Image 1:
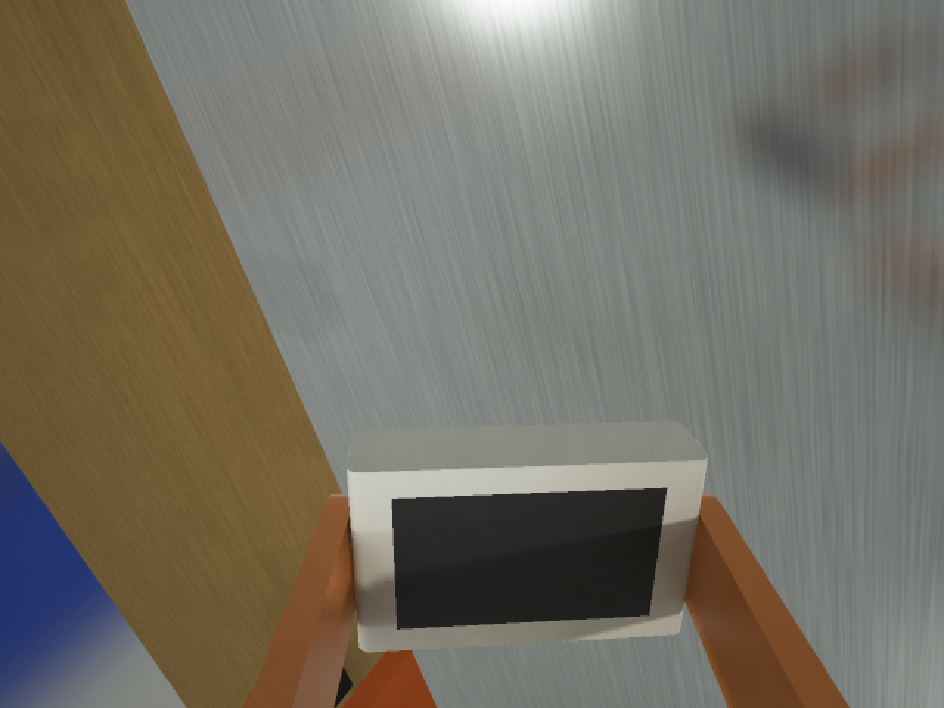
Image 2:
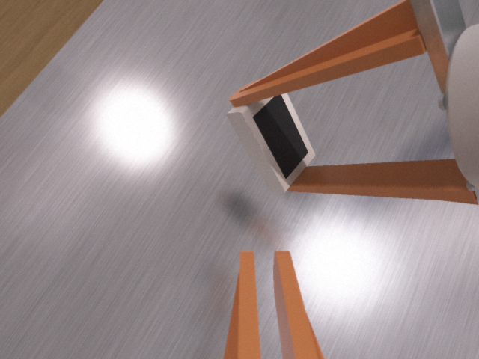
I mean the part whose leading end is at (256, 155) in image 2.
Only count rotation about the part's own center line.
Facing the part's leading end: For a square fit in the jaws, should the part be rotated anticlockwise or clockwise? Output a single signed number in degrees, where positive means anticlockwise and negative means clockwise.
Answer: 5
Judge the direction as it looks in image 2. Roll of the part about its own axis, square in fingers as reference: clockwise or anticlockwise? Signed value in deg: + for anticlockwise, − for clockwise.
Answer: -5
